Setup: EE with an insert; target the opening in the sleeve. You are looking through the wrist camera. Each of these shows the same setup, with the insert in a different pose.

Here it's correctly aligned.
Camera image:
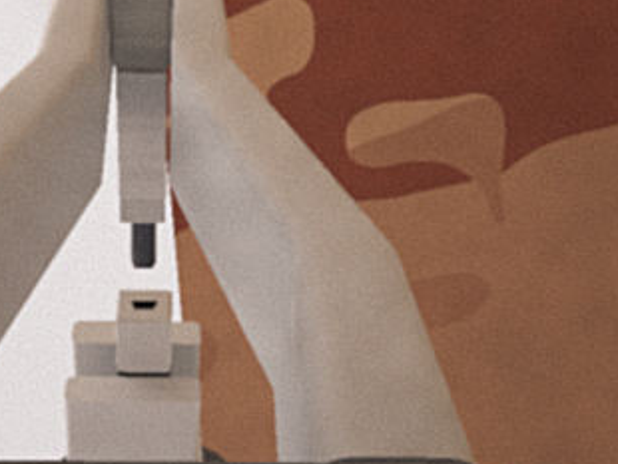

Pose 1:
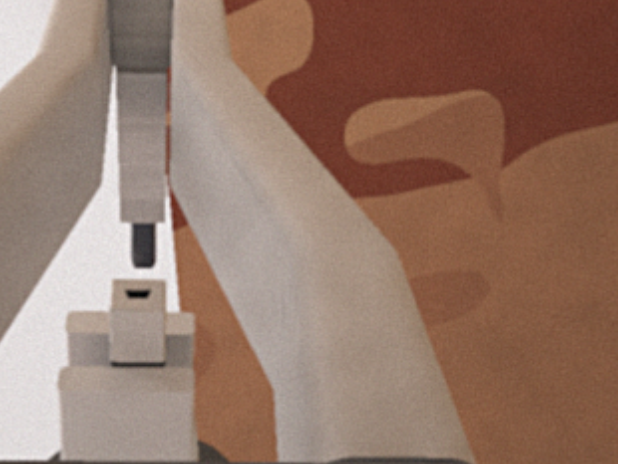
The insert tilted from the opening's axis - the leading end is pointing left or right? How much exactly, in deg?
0°

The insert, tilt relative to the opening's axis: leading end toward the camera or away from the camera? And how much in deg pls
0°
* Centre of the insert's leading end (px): (143, 265)

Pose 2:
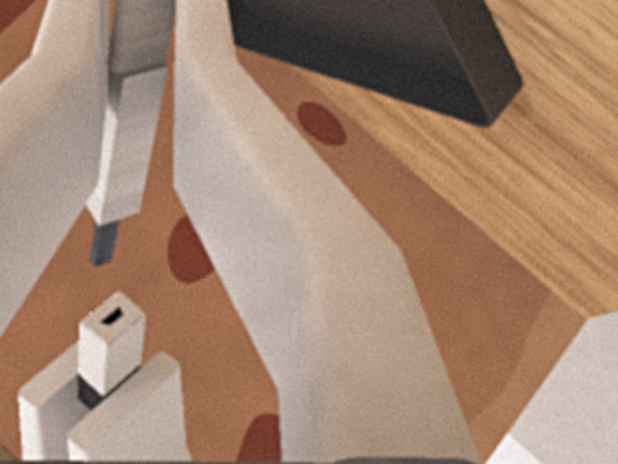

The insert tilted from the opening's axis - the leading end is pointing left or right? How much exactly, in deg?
4° left

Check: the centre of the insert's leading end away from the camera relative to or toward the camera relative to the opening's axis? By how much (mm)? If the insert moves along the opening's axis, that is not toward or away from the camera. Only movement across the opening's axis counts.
2.7 mm away

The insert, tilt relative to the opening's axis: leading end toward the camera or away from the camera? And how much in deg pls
0°
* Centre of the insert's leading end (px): (102, 261)

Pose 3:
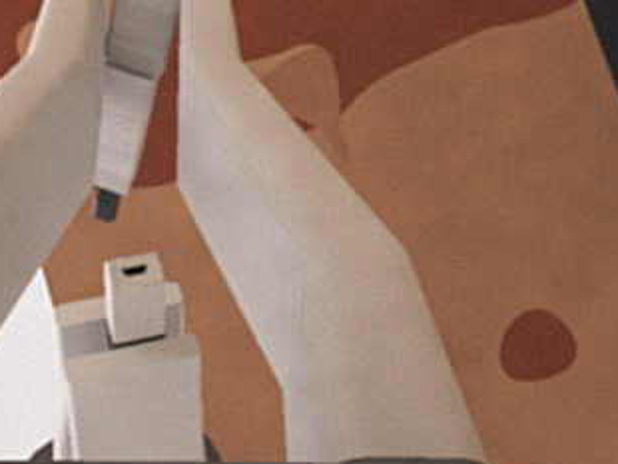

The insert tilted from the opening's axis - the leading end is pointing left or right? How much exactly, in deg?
7° left

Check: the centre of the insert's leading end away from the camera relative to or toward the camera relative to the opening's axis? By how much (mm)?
7.0 mm away

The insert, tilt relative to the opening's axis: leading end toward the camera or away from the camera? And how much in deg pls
12° away
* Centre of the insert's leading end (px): (103, 217)

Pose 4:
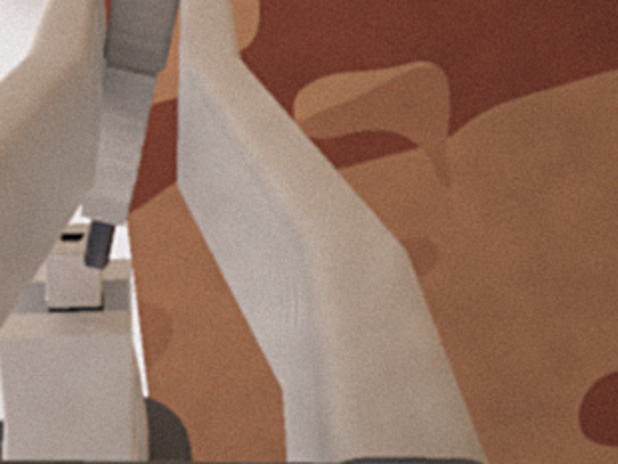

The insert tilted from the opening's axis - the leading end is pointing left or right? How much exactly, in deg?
9° left

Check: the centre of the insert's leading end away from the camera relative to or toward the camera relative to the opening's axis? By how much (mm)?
7.7 mm toward
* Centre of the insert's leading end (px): (95, 264)

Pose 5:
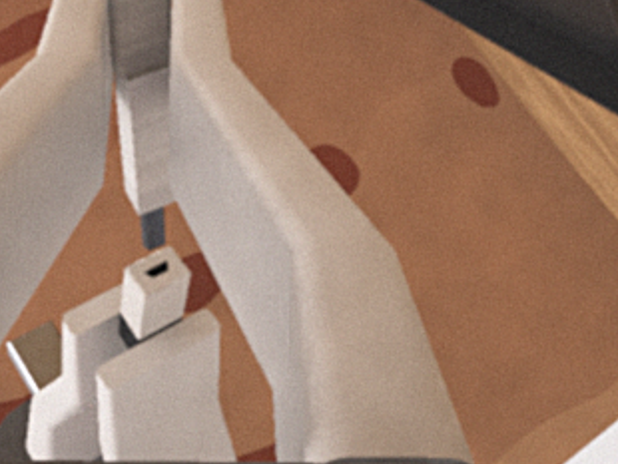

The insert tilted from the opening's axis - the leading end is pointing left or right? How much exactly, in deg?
7° right

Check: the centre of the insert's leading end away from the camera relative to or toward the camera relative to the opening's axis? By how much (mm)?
1.1 mm away

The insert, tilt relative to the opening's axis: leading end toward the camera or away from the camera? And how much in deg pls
1° toward
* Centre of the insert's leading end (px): (155, 244)

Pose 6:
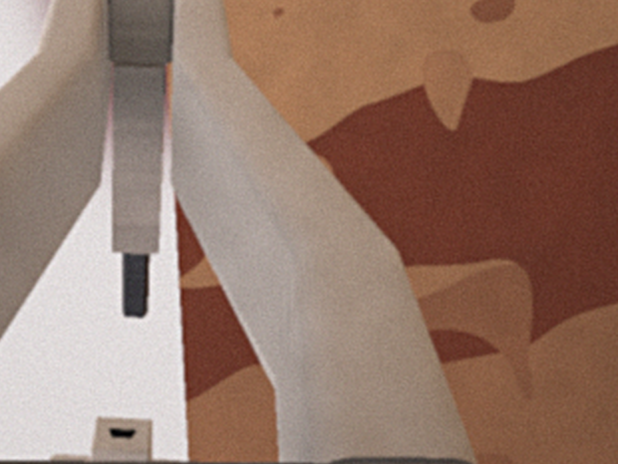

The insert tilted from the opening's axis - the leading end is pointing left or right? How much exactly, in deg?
1° left

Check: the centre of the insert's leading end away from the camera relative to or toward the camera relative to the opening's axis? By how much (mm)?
3.6 mm away

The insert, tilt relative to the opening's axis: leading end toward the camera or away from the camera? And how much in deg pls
4° toward
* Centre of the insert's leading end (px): (134, 314)

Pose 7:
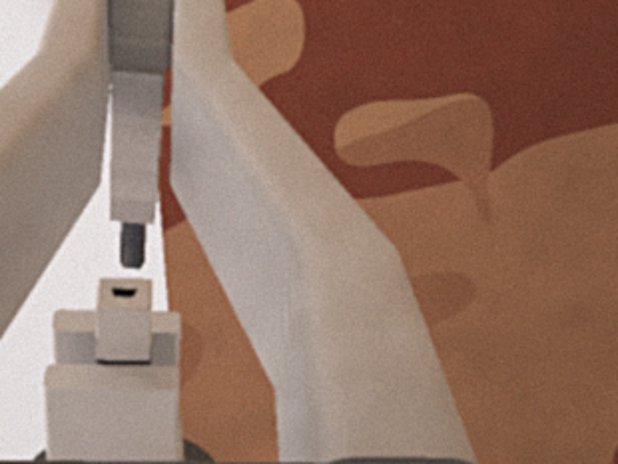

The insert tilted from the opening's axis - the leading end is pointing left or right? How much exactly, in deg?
1° left

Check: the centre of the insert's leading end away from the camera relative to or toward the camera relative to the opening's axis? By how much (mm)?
1.6 mm toward

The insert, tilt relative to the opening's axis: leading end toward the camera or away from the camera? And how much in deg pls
0°
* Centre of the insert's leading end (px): (131, 265)
